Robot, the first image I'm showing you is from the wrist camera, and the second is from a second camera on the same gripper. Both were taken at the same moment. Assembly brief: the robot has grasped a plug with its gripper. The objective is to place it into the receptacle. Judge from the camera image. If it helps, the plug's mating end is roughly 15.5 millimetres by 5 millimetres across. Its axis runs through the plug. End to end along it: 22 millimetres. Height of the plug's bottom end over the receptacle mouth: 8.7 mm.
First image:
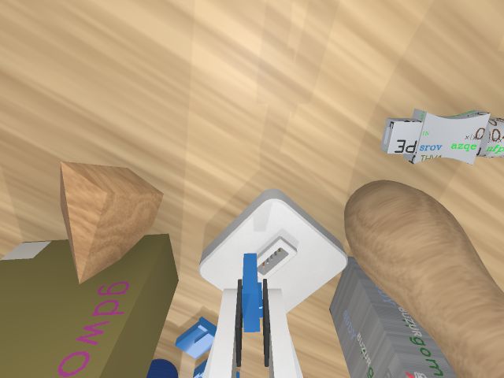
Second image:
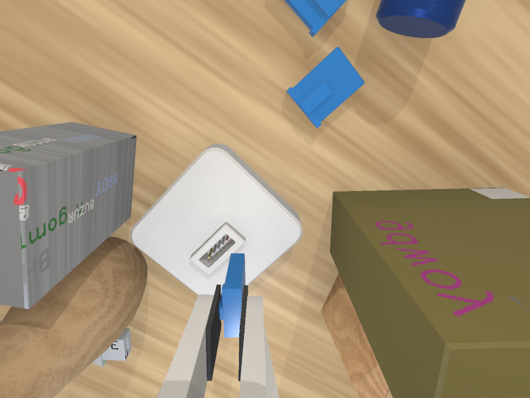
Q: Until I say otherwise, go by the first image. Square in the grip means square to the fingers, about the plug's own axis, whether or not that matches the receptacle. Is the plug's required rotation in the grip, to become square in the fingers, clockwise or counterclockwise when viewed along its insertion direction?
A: Clockwise

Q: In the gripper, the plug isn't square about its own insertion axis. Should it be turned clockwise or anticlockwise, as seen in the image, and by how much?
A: clockwise, 2°
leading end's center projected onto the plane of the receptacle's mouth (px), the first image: (251, 255)

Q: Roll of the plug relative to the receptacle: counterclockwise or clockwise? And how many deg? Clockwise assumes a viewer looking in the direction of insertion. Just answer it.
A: 45 deg counterclockwise

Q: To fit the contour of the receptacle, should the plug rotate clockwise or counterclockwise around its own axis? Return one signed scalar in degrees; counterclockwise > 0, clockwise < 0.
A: -45
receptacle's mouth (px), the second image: (217, 251)
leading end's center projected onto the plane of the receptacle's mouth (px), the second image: (240, 259)

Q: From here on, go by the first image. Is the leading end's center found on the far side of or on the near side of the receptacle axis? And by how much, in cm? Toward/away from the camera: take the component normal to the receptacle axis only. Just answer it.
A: 0.4 cm to the near side

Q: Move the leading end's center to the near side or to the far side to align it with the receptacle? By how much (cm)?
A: 0.4 cm to the far side
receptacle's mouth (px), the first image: (271, 261)
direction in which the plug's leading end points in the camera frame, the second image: [-0.01, -0.32, 0.95]
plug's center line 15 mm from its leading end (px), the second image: (234, 298)
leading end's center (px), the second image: (238, 272)

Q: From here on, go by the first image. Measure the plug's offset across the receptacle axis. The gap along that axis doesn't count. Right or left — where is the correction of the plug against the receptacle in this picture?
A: Right

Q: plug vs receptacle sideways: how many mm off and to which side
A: 9 mm, left
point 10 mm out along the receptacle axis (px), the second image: (212, 265)
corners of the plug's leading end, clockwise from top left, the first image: (243, 253), (256, 252), (258, 284), (245, 284)
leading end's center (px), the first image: (251, 268)

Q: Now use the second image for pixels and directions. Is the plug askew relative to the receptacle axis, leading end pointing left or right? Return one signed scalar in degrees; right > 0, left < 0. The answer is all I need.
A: 0
